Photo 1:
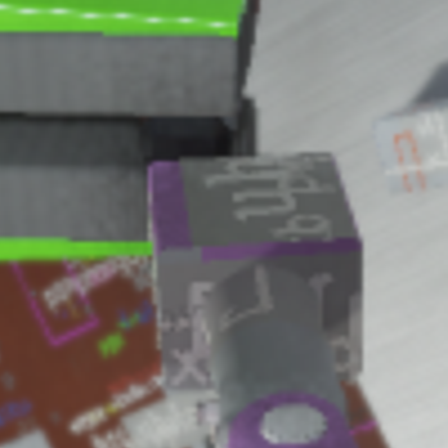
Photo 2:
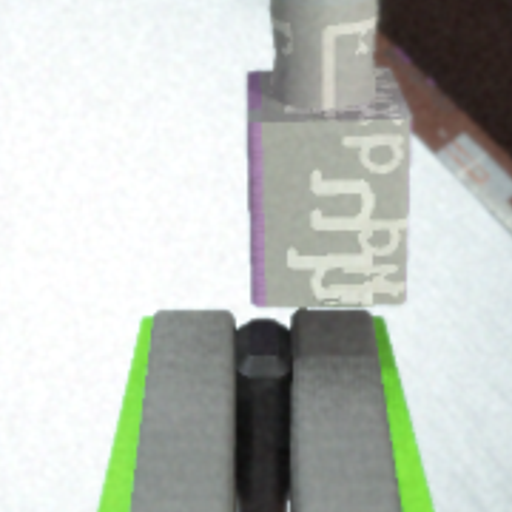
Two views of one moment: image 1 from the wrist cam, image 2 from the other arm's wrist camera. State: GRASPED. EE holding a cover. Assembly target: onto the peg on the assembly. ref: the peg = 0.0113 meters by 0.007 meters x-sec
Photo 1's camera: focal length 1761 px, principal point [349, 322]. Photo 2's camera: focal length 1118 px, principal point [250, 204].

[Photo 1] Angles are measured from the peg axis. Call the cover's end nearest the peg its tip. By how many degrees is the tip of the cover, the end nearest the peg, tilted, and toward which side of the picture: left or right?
8° to the left

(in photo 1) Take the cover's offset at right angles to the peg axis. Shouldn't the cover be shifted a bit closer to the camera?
Yes

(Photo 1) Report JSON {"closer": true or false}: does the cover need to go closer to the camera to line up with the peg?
{"closer": true}

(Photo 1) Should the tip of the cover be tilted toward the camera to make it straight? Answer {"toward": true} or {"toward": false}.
{"toward": true}

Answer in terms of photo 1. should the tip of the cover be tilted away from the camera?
no
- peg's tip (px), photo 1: [183, 148]
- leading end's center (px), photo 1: [243, 224]
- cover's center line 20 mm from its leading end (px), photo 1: [259, 304]
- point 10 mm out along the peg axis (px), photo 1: [176, 186]
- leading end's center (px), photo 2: [323, 268]
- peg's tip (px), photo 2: [263, 336]
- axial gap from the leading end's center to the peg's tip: 5 mm
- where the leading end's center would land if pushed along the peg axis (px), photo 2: [322, 301]
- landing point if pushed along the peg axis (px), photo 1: [245, 204]

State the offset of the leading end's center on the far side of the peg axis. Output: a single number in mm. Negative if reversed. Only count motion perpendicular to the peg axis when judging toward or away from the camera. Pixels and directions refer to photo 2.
8

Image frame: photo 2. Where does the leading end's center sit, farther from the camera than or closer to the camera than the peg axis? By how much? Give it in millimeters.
8 mm farther
